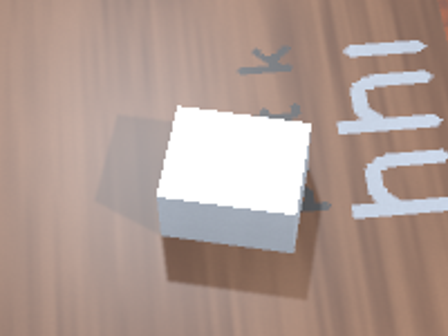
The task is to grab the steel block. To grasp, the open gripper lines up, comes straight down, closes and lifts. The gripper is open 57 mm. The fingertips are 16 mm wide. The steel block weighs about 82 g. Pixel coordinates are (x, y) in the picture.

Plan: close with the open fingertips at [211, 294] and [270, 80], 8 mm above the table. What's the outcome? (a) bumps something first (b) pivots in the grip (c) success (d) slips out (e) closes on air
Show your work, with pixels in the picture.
Way in: clear.
The fingers overlap it by 7 mm from their tips.
Width at the pads: 24 mm
Once gripped, the pads press on it head-on.
Weight: about 82 g
Center of mass: [235, 179], 2 mm horizontally from the middle of where it's gripped
The pads can hold that.
Answer: c
